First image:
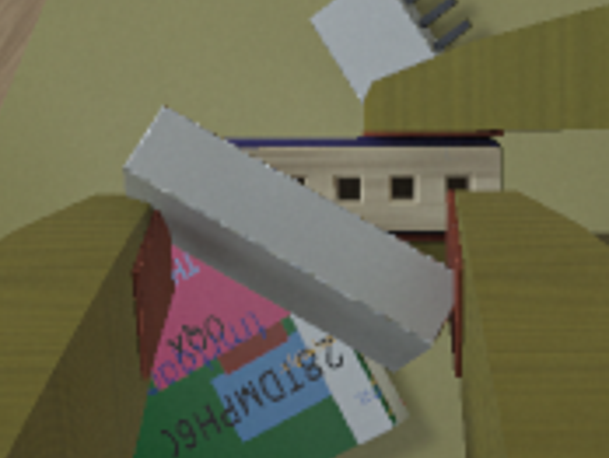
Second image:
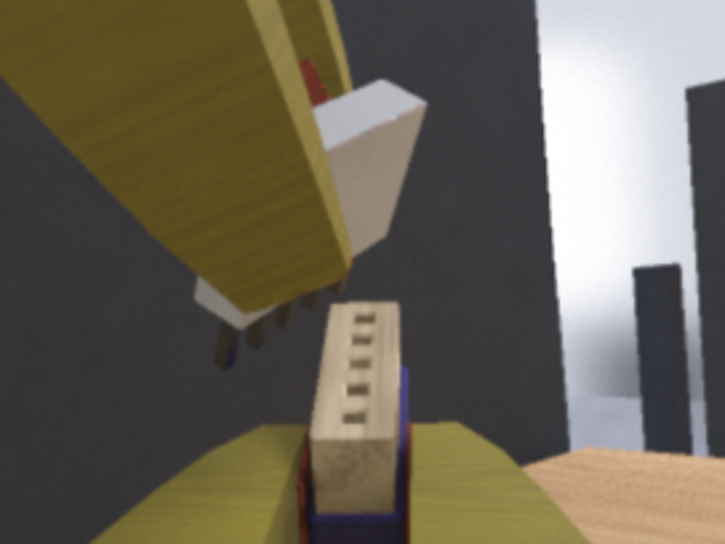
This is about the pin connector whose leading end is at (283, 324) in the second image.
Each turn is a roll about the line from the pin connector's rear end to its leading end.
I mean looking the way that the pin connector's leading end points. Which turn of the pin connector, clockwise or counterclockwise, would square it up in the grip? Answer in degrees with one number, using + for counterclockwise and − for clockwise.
28.8
